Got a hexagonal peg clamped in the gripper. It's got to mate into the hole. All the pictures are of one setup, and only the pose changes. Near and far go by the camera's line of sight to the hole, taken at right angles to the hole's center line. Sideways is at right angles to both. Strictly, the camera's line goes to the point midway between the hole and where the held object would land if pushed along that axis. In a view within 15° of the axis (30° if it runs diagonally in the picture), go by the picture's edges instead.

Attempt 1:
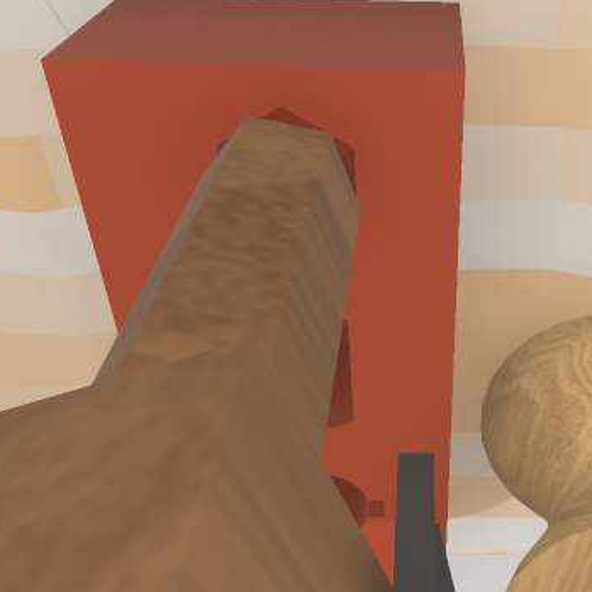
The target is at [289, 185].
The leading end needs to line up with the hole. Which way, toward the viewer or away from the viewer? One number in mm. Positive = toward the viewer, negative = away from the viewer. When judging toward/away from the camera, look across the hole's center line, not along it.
-2

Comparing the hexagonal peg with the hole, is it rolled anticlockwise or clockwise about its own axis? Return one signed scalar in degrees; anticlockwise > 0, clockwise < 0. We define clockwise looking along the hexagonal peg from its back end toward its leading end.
19.2
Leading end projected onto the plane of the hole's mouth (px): [288, 174]

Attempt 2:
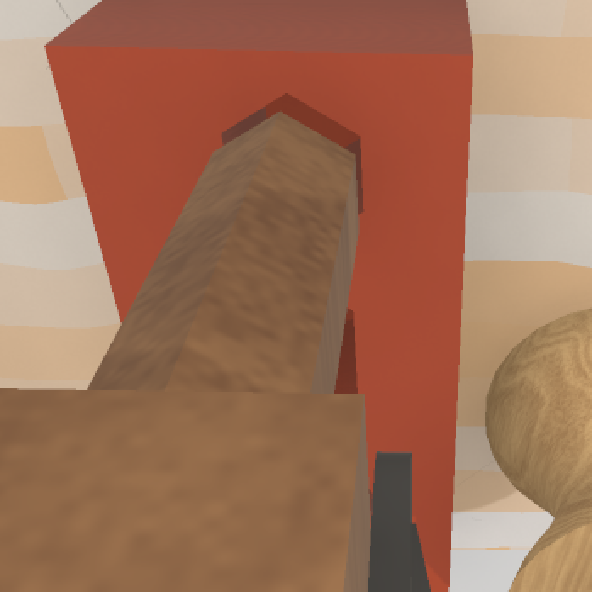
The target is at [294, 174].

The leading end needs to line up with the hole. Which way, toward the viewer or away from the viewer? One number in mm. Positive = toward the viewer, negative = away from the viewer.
0

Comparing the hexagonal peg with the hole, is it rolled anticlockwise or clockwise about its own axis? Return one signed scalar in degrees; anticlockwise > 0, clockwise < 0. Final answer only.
0.0
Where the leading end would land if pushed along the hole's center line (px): [294, 174]

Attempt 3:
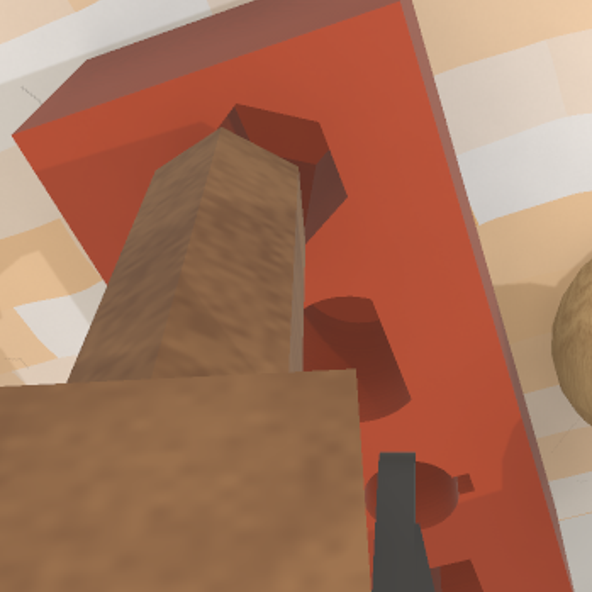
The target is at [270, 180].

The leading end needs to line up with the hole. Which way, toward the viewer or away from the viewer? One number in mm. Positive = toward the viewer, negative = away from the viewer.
4

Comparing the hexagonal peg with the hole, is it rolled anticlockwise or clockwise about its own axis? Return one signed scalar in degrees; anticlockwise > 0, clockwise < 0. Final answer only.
-17.5
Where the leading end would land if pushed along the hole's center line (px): [238, 191]

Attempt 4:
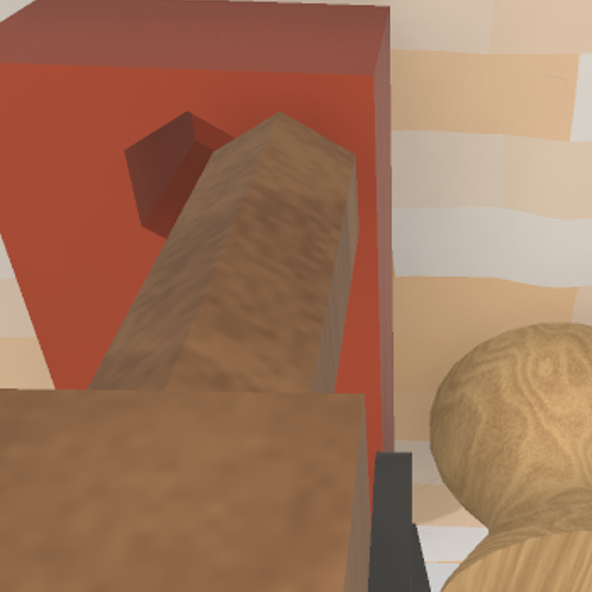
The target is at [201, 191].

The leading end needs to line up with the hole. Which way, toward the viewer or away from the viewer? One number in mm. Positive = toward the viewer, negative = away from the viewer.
-9

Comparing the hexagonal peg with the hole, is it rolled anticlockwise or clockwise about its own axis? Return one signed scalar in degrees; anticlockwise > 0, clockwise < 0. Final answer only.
0.4
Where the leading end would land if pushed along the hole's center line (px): [291, 183]

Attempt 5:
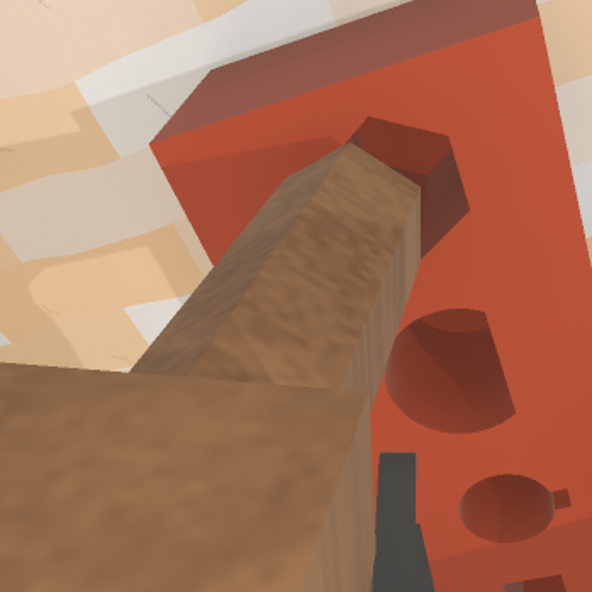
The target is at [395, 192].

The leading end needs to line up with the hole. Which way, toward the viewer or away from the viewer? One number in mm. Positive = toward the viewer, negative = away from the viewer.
4

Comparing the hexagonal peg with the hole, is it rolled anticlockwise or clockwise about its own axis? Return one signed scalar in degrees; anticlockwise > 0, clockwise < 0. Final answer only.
-17.8
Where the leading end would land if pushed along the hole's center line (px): [358, 205]

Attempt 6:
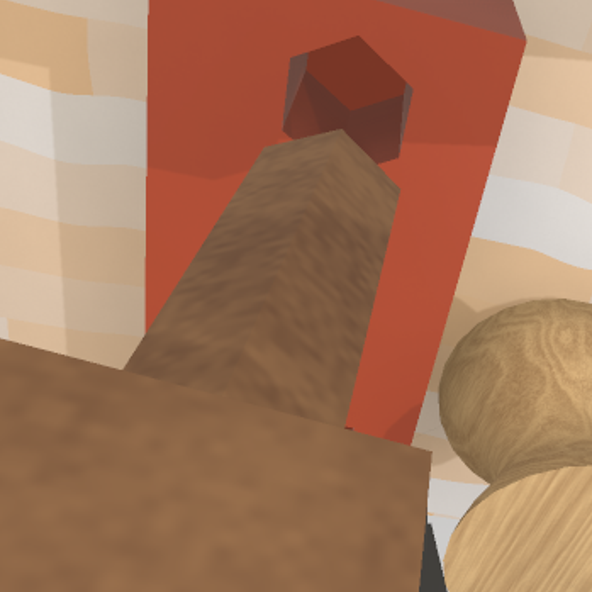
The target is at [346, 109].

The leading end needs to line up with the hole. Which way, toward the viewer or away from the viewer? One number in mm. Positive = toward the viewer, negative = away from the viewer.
6

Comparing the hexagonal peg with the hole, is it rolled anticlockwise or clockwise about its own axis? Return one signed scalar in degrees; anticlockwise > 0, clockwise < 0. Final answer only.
-2.7
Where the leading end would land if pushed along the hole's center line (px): [341, 140]

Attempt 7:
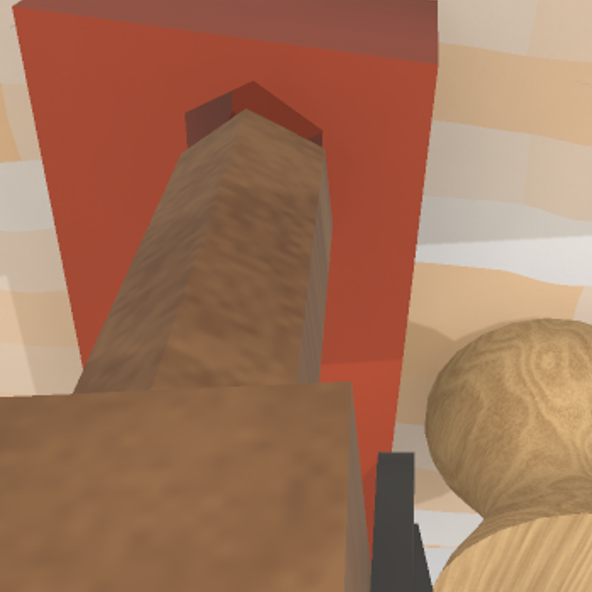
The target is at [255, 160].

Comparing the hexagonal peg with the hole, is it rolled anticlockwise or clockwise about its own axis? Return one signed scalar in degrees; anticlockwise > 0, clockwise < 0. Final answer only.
8.1
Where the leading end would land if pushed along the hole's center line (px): [270, 162]

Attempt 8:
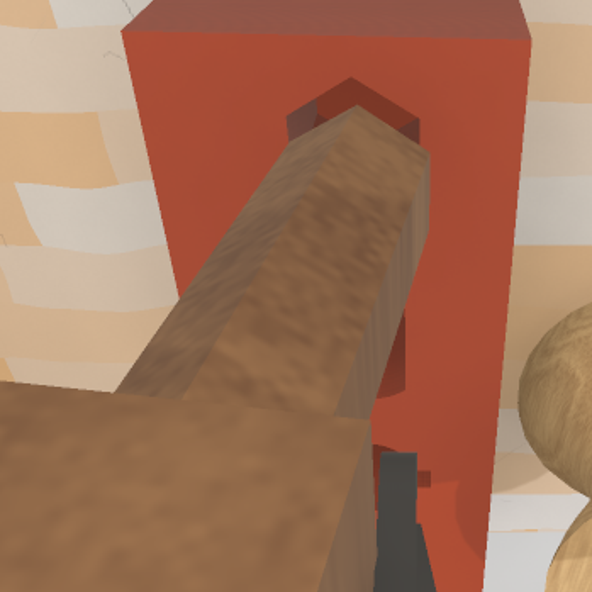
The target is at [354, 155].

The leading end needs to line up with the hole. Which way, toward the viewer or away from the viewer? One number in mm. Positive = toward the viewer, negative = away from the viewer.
-2

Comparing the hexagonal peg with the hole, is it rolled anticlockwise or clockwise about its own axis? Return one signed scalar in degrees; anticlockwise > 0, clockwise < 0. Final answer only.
0.0
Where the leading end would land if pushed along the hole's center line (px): [368, 149]
